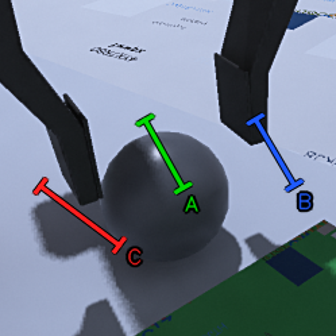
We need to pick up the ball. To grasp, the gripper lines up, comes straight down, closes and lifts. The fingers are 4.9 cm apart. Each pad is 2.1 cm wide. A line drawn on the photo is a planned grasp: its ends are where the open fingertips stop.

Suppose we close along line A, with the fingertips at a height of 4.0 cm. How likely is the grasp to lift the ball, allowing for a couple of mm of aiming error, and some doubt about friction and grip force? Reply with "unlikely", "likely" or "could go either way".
unlikely
